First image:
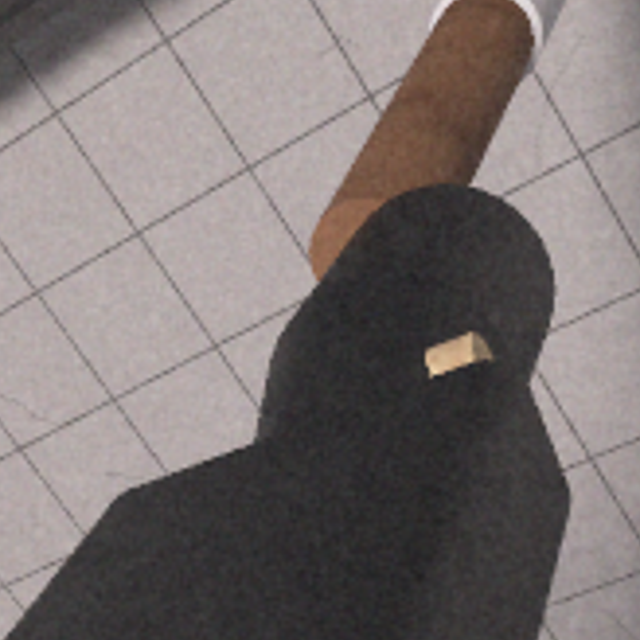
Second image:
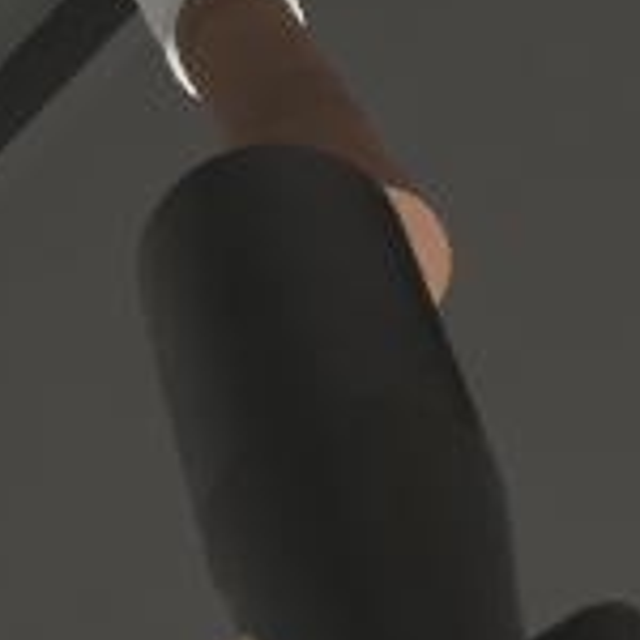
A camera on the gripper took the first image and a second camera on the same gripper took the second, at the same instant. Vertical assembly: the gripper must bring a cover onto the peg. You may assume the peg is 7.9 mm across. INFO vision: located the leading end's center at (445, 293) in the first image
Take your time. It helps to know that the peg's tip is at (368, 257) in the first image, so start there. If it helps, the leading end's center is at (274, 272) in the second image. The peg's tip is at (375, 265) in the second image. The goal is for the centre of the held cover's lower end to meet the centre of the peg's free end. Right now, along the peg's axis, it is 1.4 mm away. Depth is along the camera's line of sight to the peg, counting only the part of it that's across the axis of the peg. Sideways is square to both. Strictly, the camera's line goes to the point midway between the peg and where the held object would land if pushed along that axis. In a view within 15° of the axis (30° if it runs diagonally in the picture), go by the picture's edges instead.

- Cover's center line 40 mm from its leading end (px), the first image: (318, 534)
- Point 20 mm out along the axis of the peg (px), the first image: (285, 412)
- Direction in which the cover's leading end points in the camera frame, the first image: [0.29, -0.48, 0.83]
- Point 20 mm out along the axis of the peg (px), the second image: (477, 430)
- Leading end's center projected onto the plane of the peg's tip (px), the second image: (269, 261)
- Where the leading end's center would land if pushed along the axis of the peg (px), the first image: (449, 283)
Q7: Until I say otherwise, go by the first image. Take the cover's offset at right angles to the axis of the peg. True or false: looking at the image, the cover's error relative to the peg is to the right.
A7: True
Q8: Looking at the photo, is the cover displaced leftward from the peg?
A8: No
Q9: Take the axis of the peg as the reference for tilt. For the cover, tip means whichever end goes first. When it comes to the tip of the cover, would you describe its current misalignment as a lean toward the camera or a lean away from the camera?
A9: Away
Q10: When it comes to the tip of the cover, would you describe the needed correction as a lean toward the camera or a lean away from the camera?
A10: Toward
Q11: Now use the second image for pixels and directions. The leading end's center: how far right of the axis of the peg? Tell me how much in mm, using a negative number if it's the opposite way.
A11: -5
